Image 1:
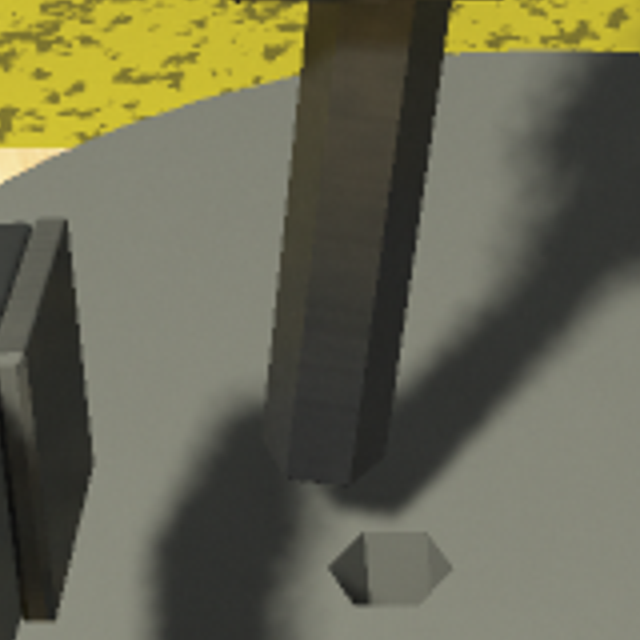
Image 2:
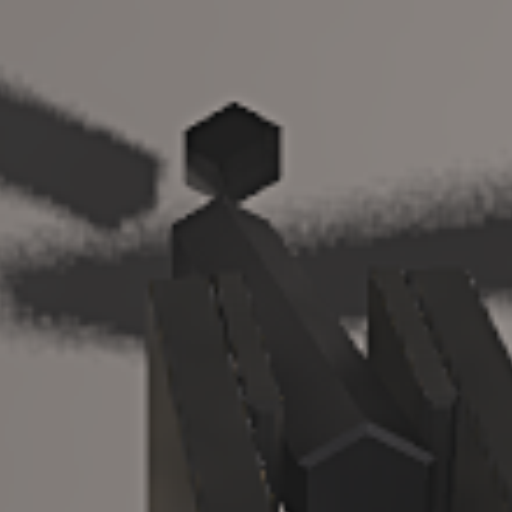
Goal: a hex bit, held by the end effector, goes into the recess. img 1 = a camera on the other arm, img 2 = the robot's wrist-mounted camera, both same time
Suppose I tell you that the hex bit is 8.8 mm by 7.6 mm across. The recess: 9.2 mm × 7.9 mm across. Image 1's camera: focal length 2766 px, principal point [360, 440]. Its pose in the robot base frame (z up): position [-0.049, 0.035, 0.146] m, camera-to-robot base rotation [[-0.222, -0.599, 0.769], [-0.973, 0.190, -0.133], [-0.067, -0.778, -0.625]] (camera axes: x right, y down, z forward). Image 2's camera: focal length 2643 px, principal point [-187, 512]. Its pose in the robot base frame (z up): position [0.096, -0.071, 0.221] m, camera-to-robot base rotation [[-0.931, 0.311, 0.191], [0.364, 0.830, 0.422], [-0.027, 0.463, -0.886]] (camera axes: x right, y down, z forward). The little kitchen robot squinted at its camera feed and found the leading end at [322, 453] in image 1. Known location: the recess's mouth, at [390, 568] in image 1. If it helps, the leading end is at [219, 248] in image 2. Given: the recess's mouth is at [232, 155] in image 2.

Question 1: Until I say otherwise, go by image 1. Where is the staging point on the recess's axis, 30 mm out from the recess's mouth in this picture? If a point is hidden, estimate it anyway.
[362, 220]
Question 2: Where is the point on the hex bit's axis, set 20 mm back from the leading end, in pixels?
[351, 222]
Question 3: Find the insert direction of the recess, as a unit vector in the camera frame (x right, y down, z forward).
[0.07, 0.78, 0.63]
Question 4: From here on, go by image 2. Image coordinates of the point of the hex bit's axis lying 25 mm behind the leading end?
[262, 322]
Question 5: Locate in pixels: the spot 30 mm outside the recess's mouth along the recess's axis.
[279, 299]
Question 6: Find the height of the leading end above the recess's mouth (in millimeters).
9.0
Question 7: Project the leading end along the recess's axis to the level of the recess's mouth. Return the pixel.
[207, 207]
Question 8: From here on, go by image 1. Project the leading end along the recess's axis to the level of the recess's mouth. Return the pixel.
[331, 549]
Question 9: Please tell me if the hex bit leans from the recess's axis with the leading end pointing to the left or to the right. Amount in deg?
10° left
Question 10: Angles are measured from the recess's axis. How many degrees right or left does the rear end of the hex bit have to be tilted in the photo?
10° left.
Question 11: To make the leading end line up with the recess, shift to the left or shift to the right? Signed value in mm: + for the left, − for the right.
-4.1
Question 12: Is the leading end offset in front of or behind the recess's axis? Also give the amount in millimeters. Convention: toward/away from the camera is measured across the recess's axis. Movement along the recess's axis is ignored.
2.6 mm behind
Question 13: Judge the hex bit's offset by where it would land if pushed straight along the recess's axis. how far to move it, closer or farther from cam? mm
closer, 2.6 mm
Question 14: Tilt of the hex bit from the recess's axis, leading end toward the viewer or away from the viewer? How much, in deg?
2° away
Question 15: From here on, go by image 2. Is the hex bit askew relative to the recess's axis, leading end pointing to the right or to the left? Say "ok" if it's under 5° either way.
ok
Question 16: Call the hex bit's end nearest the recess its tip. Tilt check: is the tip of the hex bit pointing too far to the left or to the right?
left
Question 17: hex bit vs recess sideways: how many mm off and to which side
3.2 mm, left
